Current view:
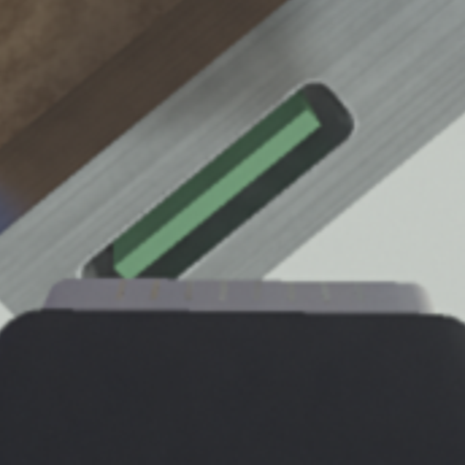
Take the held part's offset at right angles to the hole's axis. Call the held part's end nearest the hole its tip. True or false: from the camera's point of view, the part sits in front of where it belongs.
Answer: True
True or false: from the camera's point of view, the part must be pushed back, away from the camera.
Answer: True
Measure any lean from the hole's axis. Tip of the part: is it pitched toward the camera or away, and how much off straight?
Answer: Away, 10°
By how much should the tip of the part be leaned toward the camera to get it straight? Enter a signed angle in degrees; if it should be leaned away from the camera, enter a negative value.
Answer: 10°
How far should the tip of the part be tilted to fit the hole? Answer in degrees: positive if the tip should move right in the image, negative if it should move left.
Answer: -6°
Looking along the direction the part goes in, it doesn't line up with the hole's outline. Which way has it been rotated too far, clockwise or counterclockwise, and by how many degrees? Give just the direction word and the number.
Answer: clockwise 40
